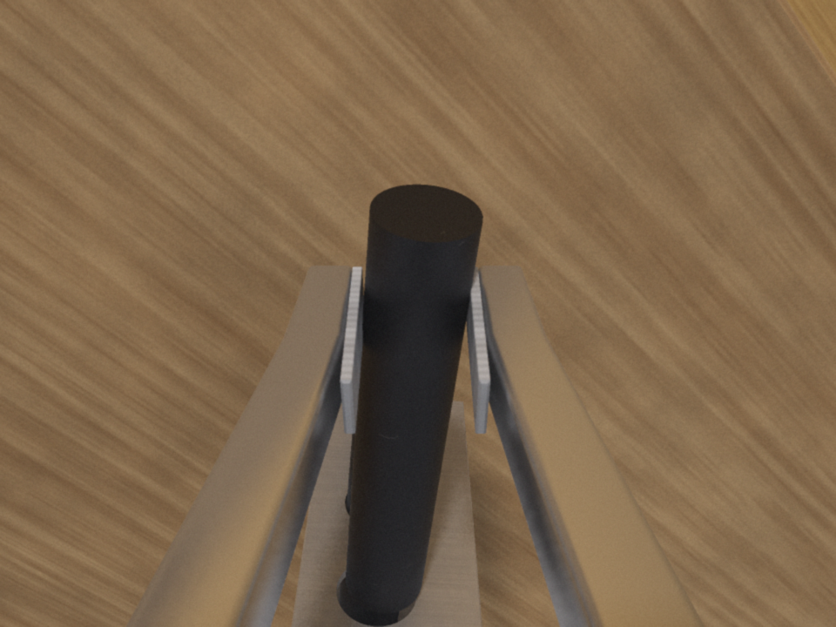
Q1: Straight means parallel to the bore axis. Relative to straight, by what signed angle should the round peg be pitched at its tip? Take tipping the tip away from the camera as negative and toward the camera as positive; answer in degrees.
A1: +4°

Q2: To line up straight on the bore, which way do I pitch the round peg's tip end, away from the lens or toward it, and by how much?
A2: Toward the lens, 4°

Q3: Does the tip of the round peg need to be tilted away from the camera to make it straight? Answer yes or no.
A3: no

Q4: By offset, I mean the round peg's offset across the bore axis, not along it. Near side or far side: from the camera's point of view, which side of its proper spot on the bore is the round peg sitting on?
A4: Far side

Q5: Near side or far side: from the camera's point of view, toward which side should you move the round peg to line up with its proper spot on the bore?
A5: Near side

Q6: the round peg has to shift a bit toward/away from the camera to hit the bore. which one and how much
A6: toward, 1.9 mm

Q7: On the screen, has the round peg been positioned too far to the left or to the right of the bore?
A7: It has been positioned too far to the right.
